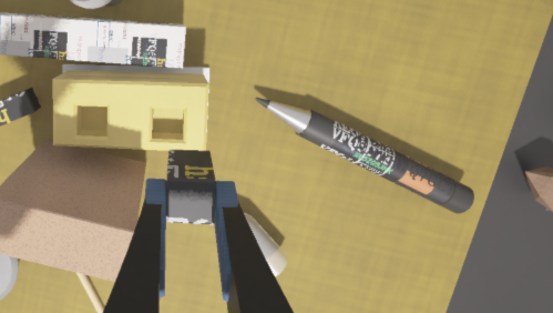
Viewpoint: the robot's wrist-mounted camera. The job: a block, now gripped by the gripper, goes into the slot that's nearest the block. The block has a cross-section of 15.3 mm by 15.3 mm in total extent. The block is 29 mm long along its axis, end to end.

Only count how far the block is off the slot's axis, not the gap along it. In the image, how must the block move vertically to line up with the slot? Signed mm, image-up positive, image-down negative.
-4.6 mm
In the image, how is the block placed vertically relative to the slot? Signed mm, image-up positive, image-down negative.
+4.6 mm
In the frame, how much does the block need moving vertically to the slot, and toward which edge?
4.6 mm, toward the bottom edge
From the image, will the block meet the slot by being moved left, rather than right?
Yes
